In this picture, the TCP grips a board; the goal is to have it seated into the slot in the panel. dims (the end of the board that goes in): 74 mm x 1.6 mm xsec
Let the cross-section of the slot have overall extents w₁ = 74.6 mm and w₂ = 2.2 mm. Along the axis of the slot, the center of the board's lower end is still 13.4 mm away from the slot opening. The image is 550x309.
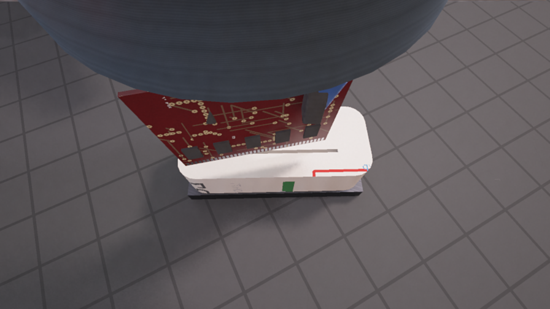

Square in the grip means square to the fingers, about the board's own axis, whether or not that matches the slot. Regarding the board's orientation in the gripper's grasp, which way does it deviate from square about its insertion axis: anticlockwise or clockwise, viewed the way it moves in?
Anticlockwise

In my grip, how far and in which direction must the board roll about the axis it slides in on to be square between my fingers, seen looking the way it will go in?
12° clockwise

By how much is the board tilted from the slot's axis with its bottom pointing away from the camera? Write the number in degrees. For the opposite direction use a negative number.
4

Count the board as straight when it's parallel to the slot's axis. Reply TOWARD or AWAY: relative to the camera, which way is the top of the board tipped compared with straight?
TOWARD

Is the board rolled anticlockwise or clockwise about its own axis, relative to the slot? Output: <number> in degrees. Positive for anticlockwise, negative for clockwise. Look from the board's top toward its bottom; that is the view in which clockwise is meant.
10

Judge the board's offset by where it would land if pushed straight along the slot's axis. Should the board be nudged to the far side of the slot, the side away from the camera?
Yes

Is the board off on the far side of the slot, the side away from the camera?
No

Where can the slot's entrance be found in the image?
(273, 151)

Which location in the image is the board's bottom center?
(256, 151)

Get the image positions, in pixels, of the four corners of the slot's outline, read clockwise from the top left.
(211, 151), (336, 148), (336, 152), (210, 154)

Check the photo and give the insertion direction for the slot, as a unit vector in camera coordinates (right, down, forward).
[0.00, 0.43, 0.90]

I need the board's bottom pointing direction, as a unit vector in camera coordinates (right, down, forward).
[0.00, 0.36, 0.93]

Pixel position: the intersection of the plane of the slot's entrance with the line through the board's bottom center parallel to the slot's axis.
(258, 161)
